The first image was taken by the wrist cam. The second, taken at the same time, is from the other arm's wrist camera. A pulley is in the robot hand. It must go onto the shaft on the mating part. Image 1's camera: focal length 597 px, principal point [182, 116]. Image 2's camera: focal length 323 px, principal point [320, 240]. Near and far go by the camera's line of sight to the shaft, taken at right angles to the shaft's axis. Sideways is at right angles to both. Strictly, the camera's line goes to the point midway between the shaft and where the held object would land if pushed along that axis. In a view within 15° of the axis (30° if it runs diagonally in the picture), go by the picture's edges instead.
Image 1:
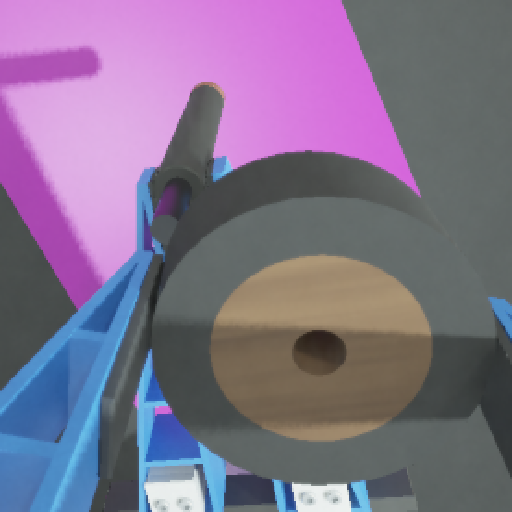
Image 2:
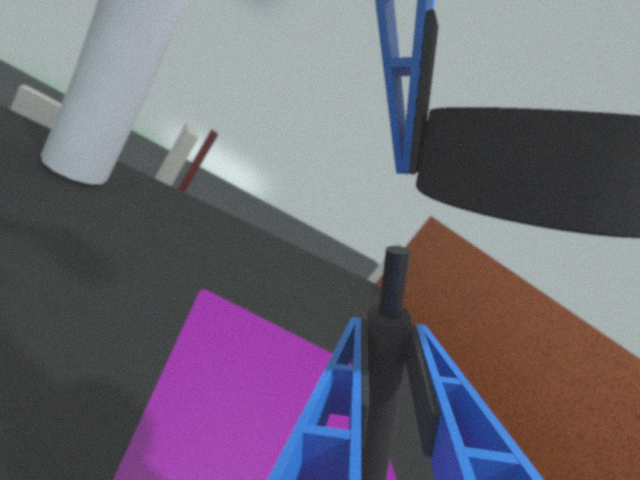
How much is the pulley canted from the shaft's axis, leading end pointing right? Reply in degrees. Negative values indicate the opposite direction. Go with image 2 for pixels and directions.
-2.7
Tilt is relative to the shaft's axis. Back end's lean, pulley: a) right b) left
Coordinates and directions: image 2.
a
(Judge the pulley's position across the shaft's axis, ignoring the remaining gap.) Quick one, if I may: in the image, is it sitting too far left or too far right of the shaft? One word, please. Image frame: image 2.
right
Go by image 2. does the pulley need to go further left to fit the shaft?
yes
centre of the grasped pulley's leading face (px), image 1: [303, 282]
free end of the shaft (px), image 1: [166, 229]
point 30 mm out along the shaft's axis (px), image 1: [143, 301]
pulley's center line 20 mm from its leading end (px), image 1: [317, 345]
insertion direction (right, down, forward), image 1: [0.12, -0.29, 0.95]
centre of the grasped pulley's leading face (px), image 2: [523, 202]
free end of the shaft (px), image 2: [398, 249]
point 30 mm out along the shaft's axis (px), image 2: [410, 155]
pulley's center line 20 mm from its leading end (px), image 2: [546, 127]
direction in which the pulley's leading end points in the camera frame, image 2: [-0.09, 0.94, 0.34]
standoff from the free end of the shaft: 19.3 mm
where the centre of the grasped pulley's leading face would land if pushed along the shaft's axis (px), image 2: [506, 266]
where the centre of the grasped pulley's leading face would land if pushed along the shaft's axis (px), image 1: [298, 237]
